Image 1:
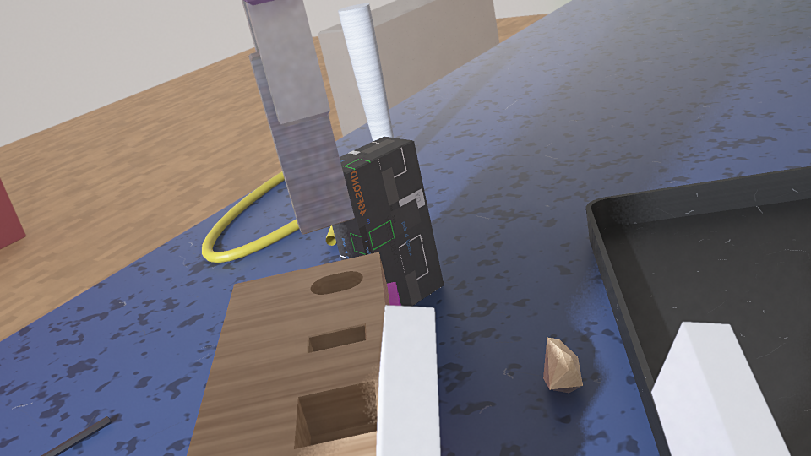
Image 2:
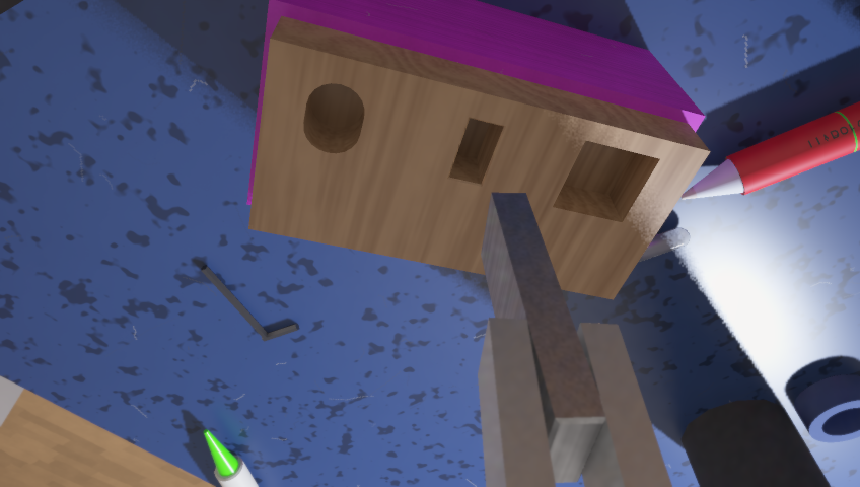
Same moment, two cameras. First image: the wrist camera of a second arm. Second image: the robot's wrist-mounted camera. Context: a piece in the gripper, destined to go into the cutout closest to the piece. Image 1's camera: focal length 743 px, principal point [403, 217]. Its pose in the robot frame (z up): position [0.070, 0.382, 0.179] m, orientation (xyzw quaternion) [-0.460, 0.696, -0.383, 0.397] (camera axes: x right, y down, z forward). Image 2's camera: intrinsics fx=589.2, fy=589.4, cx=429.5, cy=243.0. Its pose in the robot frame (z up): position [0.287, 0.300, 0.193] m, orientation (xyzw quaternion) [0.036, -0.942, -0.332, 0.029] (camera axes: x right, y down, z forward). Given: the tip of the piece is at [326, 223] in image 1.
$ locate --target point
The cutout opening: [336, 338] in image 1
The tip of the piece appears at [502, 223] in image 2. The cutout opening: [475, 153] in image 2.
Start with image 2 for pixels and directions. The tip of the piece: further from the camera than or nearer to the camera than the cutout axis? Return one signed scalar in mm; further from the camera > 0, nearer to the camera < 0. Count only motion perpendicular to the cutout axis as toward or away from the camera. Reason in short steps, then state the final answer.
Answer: Image 2: tip at [502, 223], cutout at [475, 153]
Image 1: tip at [326, 223], cutout at [336, 338]
Let g be the gap along the axis, d the offset away from image 2's camera, and s the offset to the right in image 2
s ≈ 2.8 mm
In image 2 it looks 14.4 mm out along the axis: 0.51 g + 0.86 d - 0.02 s = 14.4
In image 1 it looks 31.5 mm out along the axis: 0.86 g - 0.17 d - 0.48 s = 31.5
Solving: g = 37.2 mm, d = -5.2 mm
=> -5.2
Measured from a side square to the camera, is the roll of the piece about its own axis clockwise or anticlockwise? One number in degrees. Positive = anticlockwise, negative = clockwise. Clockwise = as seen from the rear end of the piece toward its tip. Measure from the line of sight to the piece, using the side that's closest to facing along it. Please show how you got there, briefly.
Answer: Across its tip, its midline runs from [488, 222] to [515, 223]
Square to the camera, that would run from [488, 227] to [515, 219]
So it's rolled about 21° clockwise
=> -21
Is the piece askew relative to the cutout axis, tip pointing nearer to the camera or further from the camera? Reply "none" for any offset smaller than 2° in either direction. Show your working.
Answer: If it were straight, the piece would be seen about 38° from end-on
It's seen about 39° from end-on
Its rear end leans 39 - 38 = 1° further from the camera, so its tip points nearer to the camera
=> none
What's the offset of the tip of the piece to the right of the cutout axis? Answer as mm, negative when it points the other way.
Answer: +2.8
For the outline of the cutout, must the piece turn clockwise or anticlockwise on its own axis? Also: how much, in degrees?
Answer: 11° clockwise
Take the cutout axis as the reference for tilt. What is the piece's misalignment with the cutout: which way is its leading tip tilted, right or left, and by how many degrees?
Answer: Left, 3 degrees
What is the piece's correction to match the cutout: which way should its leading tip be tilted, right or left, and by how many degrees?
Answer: Right, 3 degrees
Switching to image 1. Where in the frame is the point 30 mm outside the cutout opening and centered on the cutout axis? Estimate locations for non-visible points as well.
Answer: [311, 250]
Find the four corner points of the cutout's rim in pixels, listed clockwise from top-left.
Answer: [308, 336], [364, 324], [365, 339], [307, 352]
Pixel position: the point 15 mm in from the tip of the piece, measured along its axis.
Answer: [313, 174]
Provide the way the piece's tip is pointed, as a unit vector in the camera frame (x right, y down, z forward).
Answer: [0.19, 0.88, 0.44]
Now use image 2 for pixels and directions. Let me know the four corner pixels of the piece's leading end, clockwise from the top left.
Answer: [493, 193], [522, 193], [510, 250], [483, 250]
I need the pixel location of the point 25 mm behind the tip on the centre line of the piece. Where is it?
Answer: [528, 315]
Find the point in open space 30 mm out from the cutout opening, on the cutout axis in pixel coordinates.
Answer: [488, 225]
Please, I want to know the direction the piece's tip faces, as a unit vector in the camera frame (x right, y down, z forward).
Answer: [-0.08, -0.64, 0.77]
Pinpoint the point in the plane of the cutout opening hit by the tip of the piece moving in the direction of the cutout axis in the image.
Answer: [483, 132]
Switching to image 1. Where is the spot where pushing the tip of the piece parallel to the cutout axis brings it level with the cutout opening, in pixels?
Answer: [356, 333]
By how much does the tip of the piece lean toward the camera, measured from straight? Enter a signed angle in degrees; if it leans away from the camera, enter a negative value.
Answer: -3°
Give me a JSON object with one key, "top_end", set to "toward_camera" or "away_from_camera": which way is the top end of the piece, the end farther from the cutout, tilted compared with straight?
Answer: {"top_end": "toward_camera"}
